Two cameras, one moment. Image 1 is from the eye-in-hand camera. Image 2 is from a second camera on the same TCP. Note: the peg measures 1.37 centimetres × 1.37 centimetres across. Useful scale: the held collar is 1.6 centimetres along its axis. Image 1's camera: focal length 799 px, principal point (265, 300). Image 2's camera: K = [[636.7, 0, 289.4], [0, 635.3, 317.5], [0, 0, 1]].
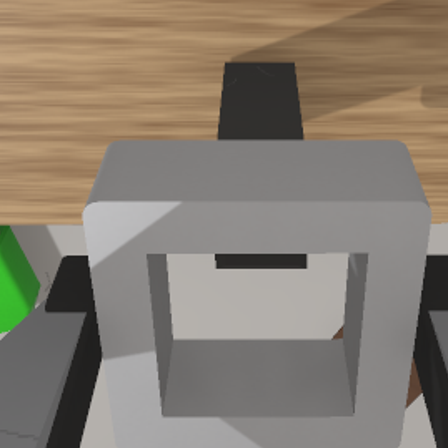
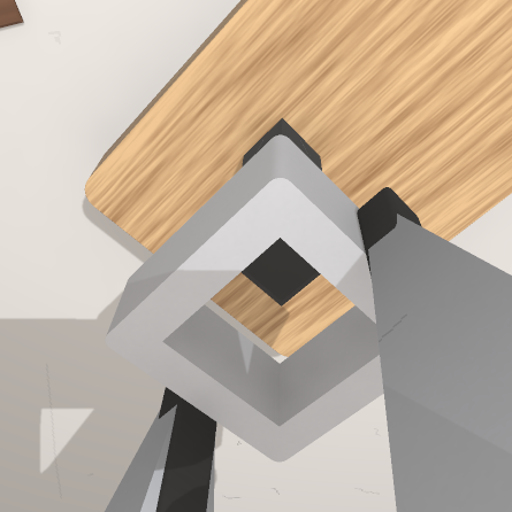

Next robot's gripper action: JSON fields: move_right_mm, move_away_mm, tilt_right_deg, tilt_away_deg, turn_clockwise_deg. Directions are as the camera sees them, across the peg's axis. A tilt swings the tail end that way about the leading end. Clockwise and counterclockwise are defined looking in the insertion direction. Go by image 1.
{"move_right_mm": 0.5, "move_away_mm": -0.9, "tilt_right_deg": 0, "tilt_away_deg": 0, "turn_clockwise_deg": 0}
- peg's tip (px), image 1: (261, 234)
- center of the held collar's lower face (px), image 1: (257, 267)
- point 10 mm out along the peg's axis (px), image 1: (261, 271)
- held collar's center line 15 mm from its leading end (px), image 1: (257, 333)
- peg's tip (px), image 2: (281, 266)
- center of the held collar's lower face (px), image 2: (280, 283)
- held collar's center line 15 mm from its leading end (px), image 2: (279, 336)
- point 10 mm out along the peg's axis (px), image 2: (281, 296)
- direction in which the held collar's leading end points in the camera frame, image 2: [-0.01, -0.57, 0.82]
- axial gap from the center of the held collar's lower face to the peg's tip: 7.5 mm
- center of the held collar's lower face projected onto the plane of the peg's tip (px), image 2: (280, 261)
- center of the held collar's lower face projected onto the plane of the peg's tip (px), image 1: (257, 239)
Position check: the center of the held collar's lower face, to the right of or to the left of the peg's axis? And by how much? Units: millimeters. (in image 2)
left, 0.3 mm
